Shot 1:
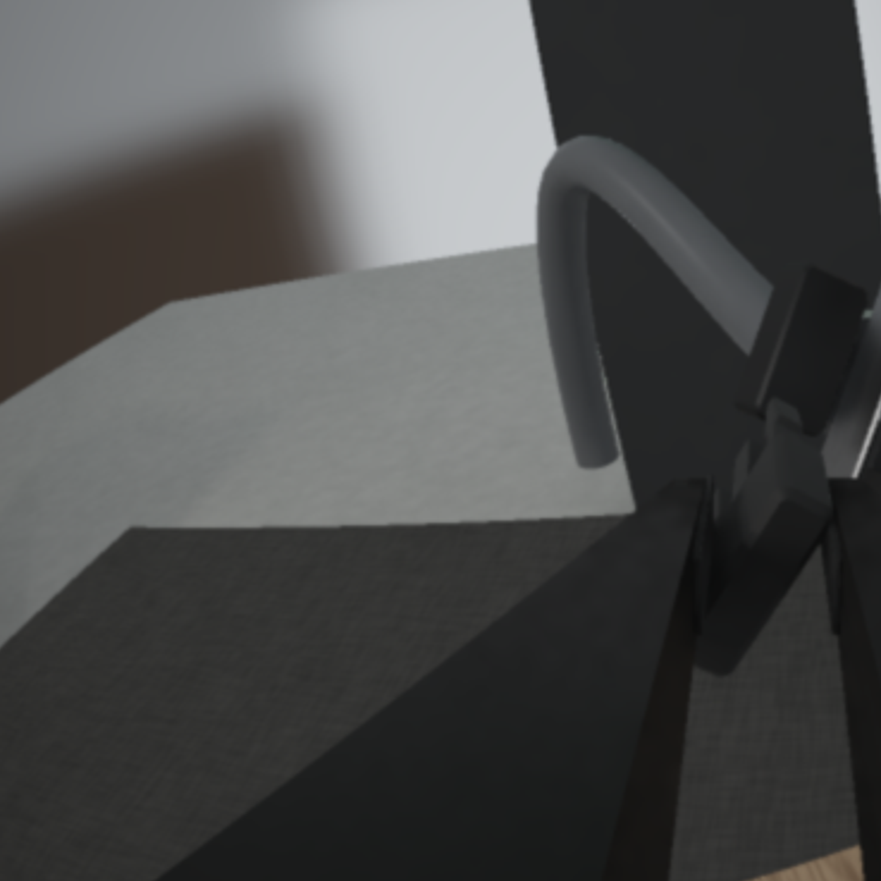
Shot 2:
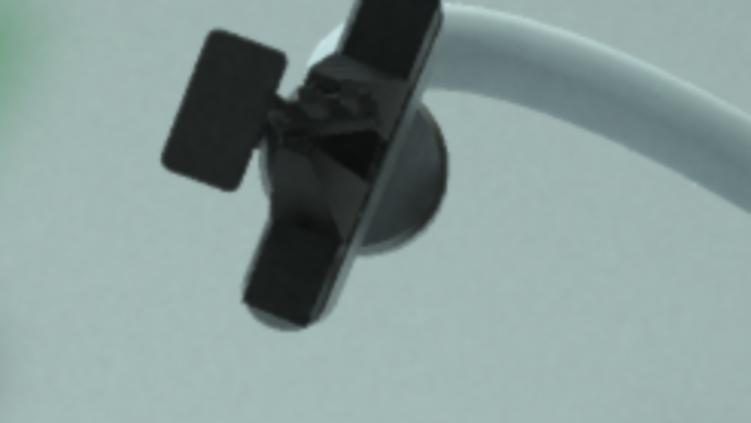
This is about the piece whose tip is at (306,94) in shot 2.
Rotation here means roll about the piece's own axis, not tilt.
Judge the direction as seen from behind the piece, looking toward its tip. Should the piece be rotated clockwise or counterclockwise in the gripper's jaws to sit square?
Counterclockwise
